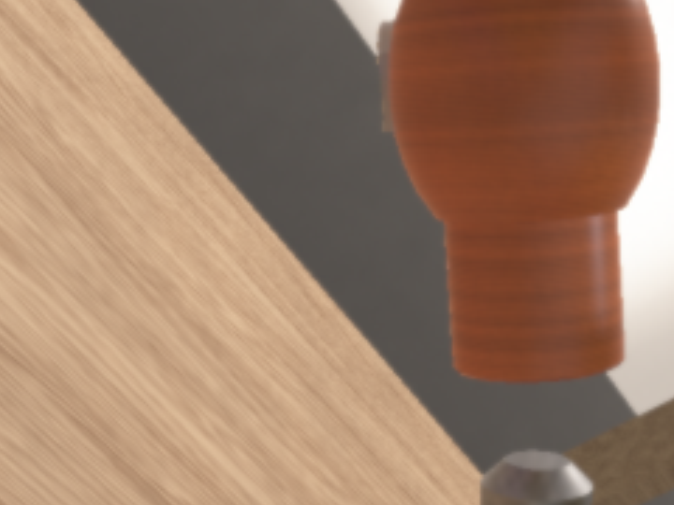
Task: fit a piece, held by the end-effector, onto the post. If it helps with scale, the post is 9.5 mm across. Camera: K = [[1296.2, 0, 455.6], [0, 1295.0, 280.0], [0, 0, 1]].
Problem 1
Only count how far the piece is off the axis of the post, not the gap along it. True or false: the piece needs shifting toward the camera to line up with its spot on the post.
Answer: True
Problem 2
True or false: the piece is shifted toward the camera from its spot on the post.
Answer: False
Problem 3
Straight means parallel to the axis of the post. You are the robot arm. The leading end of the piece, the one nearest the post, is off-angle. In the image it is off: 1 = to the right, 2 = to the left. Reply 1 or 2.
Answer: 1
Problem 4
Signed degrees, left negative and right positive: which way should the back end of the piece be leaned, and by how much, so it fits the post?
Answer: +5°
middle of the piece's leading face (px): (539, 363)
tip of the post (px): (537, 460)
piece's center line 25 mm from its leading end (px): (523, 68)
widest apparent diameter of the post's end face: 65 px
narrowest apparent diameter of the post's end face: 19 px
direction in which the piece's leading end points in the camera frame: [0.06, 0.99, 0.14]
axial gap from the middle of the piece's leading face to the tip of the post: 7.7 mm
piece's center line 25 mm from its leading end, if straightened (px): (551, 68)
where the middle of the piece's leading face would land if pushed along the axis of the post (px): (535, 450)
